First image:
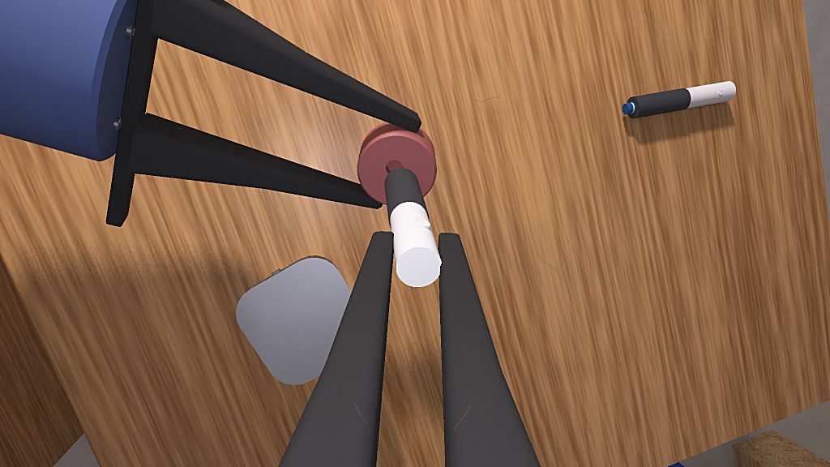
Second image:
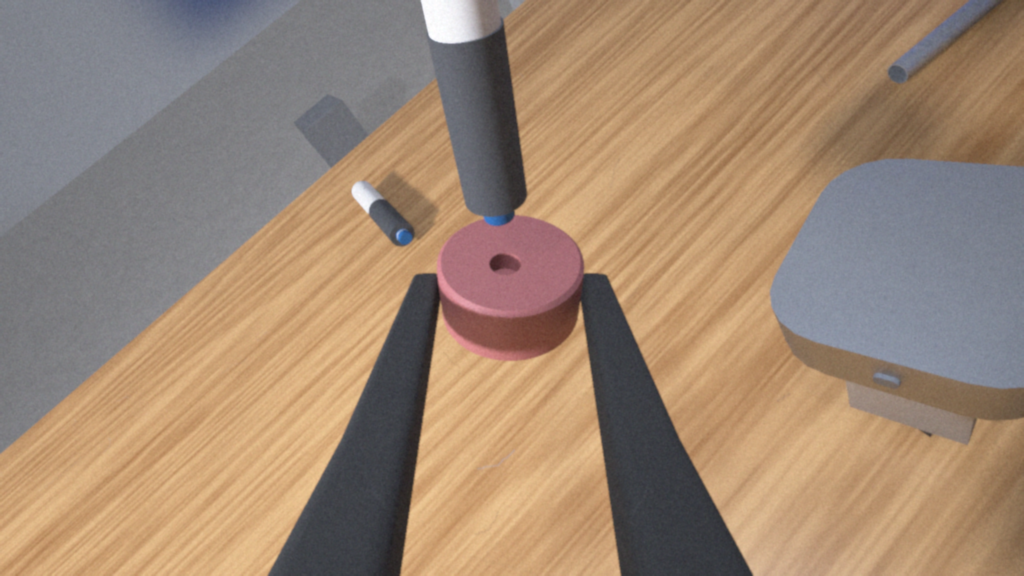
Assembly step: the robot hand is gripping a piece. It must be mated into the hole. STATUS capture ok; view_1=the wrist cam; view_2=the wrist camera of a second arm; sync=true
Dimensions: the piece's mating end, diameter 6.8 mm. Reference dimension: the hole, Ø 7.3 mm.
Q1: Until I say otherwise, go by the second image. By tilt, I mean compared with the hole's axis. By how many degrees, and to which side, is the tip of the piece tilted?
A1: 8° to the right
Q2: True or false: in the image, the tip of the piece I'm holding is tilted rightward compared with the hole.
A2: True
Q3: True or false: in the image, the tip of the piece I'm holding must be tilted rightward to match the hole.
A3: False
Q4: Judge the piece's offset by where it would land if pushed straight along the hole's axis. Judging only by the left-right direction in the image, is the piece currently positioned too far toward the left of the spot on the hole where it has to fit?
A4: Yes
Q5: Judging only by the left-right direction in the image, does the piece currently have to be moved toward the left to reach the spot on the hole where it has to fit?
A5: No
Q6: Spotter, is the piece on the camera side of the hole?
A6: No
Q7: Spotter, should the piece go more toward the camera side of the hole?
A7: Yes
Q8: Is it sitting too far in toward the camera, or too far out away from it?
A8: Too far out away from it
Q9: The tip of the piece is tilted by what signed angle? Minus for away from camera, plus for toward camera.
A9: +2°
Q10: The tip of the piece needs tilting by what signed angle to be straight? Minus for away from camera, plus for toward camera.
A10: -2°
